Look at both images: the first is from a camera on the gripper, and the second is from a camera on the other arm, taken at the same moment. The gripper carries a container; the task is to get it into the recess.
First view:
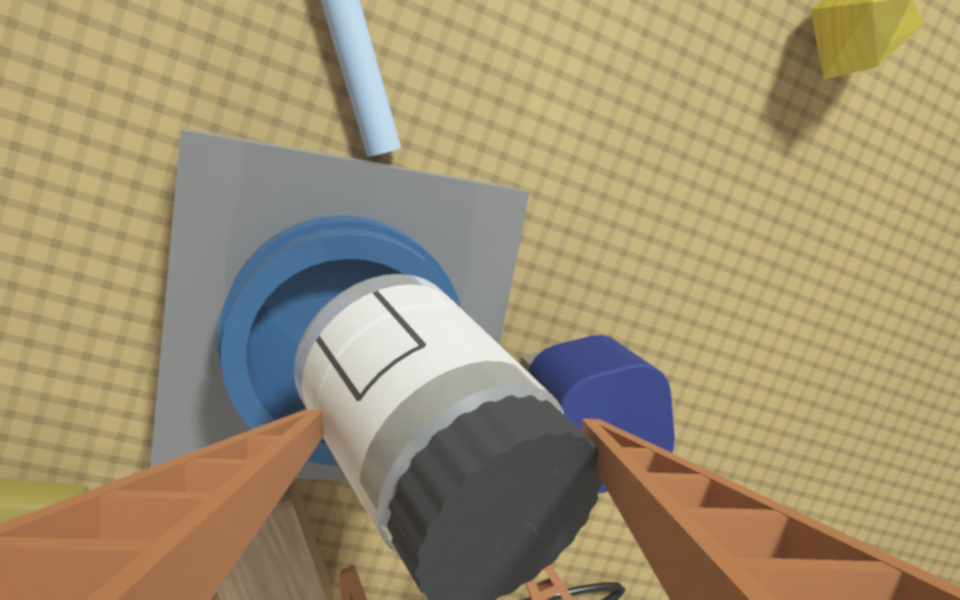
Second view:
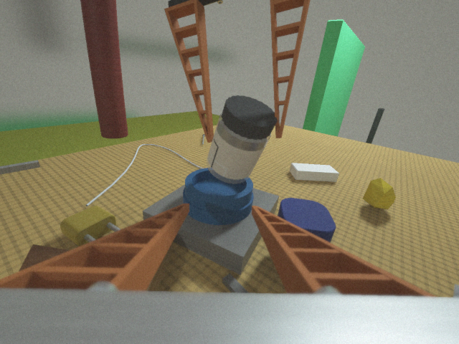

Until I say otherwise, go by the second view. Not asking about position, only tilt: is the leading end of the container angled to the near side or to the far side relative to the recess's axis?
Far side
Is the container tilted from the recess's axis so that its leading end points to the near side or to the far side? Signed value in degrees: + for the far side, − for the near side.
20
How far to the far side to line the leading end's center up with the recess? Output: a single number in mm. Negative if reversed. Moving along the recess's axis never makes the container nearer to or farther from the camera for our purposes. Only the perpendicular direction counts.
-4.0
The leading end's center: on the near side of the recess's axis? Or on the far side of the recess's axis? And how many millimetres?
Far side, 4.0 mm
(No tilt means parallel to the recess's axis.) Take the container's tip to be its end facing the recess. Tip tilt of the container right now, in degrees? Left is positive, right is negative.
+12°
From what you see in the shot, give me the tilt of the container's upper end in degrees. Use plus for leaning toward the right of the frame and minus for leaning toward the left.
12°
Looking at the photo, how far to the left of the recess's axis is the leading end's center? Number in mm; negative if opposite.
-7.6
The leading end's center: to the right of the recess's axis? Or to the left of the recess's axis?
Right
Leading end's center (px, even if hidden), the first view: (377, 349)
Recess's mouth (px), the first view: (349, 355)
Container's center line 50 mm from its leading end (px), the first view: (476, 474)
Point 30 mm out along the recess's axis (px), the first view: (359, 395)
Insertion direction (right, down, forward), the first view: [-0.26, -0.25, 0.93]
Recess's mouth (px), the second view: (219, 181)
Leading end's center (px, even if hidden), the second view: (228, 167)
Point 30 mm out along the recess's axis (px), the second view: (221, 152)
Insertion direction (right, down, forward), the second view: [-0.08, 0.91, 0.42]
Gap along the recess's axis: 14.3 mm
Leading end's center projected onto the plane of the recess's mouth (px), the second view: (227, 180)
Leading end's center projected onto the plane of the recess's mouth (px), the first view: (371, 333)
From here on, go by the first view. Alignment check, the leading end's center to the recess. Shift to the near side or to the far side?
Far side
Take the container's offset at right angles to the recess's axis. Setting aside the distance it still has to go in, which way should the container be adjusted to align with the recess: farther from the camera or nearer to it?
Farther
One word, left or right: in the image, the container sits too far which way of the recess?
right
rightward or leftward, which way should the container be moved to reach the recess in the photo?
leftward
